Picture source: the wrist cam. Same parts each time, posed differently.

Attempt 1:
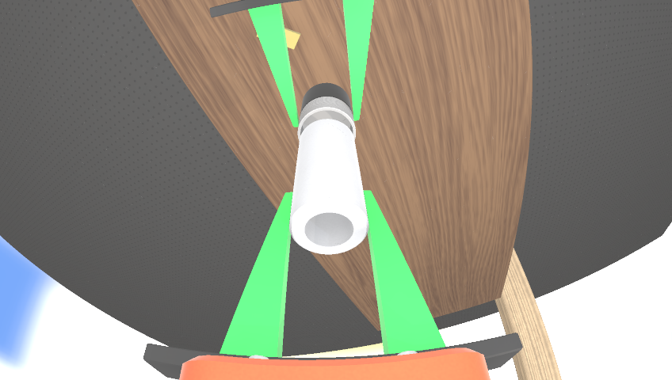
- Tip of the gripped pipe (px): [327, 143]
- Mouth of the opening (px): [326, 134]
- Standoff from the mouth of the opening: 11.5 mm

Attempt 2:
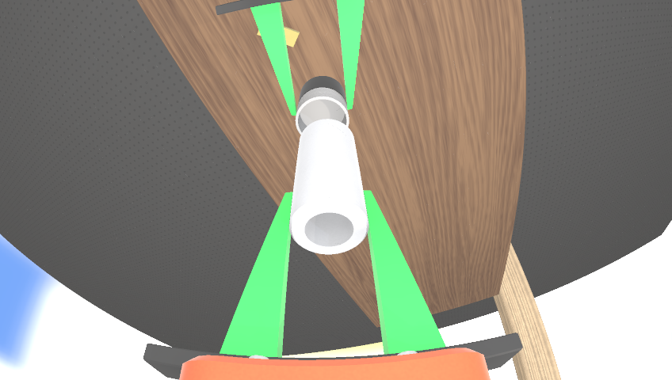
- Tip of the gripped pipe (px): [327, 143]
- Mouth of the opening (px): [322, 121]
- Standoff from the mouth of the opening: 29.7 mm

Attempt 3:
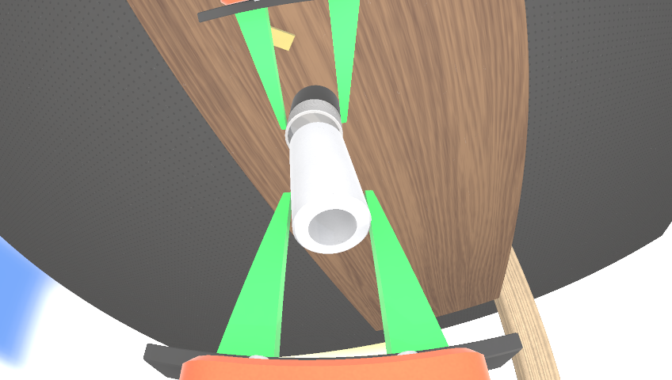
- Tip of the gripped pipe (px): [317, 147]
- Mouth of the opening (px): [313, 136]
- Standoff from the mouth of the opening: 12.1 mm

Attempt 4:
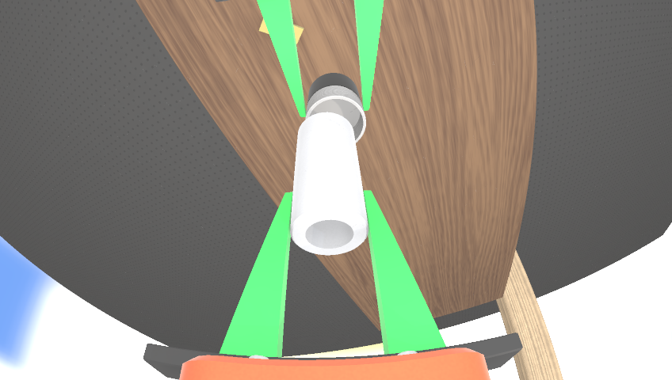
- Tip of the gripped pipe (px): [325, 136]
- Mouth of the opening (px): [335, 124]
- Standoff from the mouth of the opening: 7.4 mm

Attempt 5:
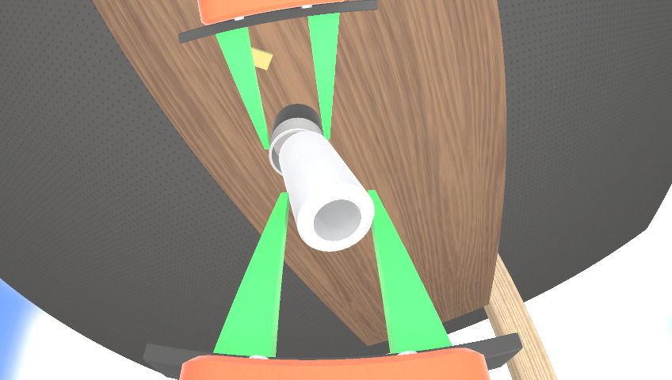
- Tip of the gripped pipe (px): [305, 156]
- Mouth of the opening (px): [297, 155]
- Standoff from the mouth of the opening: 7.5 mm

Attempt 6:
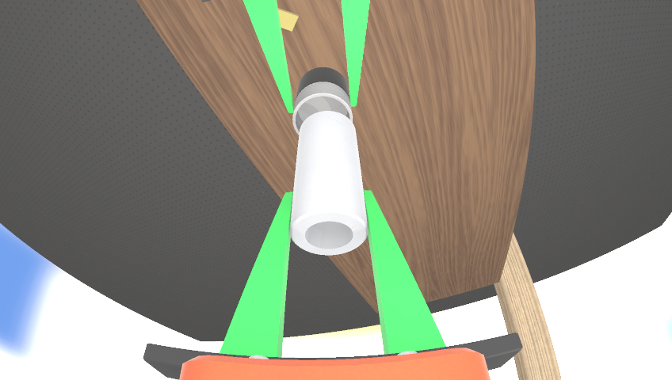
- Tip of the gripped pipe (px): [327, 134]
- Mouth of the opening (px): [322, 120]
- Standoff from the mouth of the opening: 11.2 mm

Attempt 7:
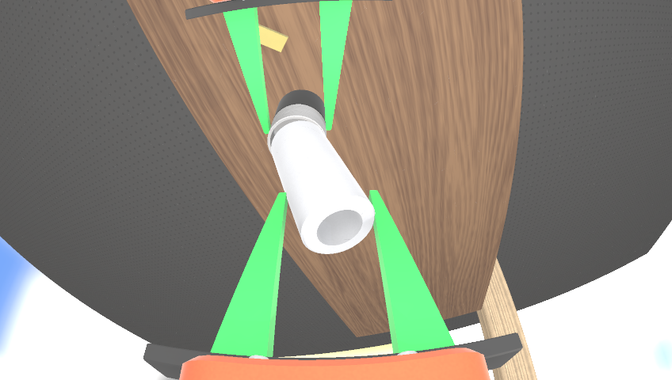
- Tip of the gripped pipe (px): [298, 146]
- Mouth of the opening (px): [296, 143]
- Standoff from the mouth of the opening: 7.4 mm
